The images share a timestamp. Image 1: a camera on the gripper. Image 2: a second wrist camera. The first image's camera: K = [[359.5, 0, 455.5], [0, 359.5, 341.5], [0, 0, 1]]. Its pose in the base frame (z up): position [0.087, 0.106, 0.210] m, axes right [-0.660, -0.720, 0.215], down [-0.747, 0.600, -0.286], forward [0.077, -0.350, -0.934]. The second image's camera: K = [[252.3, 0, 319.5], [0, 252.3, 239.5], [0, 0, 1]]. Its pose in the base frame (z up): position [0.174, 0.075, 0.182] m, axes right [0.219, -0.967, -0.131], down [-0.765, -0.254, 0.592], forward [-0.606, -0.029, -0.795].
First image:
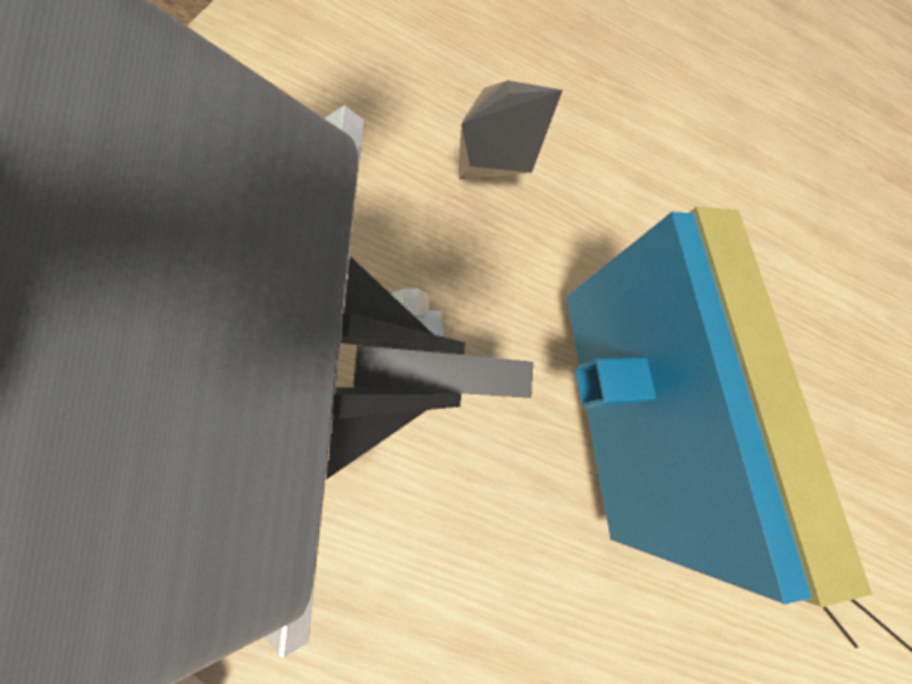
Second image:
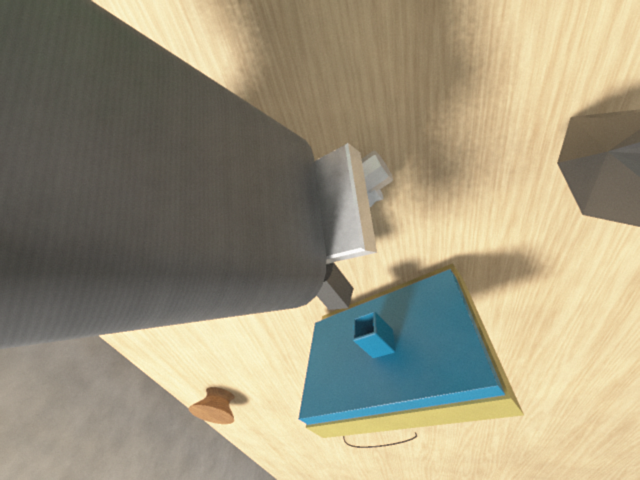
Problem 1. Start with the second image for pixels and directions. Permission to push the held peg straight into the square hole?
No. Tilt the held peg's back end 5° toward the bottom of the picture and 4° away from the viewer, pivoting on its tip. Twist it 13° anticlockwise, as seen from its back end. Shift the held peg 1.8 mm toward the bottom of the picture and 1.9 mm away from the viewer. Then push it straight in.
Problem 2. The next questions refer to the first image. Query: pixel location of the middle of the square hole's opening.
(588, 383)
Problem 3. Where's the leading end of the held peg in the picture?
(525, 379)
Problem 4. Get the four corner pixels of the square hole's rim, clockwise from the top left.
(576, 370), (595, 362), (602, 398), (582, 403)
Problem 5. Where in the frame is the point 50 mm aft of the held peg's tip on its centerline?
(381, 368)
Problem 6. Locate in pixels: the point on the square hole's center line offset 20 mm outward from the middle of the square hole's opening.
(538, 386)
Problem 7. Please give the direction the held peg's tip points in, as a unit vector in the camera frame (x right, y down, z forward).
[0.98, 0.09, 0.20]
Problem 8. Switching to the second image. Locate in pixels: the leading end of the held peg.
(341, 299)
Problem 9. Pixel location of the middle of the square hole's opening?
(363, 325)
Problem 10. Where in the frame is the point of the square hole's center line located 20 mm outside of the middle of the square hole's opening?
(343, 305)
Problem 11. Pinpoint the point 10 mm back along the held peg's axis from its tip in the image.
(332, 287)
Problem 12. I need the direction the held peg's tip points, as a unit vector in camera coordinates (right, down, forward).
[0.54, 0.71, 0.45]
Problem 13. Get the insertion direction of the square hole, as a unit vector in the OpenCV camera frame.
[0.63, 0.67, 0.39]
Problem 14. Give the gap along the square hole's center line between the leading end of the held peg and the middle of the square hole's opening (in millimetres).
24.6 mm
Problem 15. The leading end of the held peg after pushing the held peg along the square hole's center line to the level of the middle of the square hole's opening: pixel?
(367, 324)
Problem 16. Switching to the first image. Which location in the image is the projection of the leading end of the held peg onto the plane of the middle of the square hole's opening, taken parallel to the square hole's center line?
(588, 376)
